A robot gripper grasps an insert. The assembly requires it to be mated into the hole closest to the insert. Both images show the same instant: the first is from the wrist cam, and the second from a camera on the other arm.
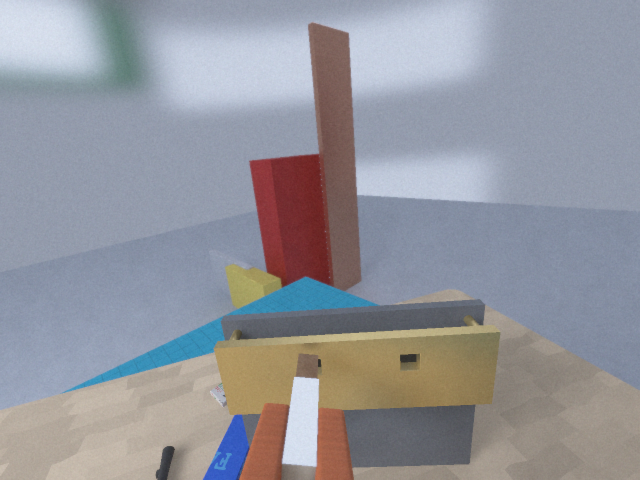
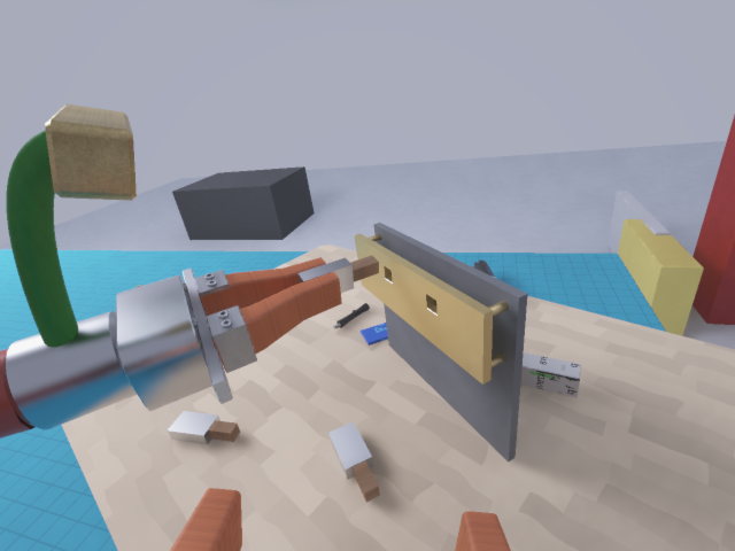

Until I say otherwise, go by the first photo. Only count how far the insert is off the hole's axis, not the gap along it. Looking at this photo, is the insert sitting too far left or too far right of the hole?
It's sitting too far left.
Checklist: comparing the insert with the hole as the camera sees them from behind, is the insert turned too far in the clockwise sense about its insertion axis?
Yes
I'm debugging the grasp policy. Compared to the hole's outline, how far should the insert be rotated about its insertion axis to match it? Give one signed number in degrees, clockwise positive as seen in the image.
-10°
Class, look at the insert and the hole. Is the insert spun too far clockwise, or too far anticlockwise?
clockwise
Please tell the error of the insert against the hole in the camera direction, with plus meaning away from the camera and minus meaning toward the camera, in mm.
-11 mm
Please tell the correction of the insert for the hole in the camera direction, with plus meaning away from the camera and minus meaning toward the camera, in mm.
+11 mm
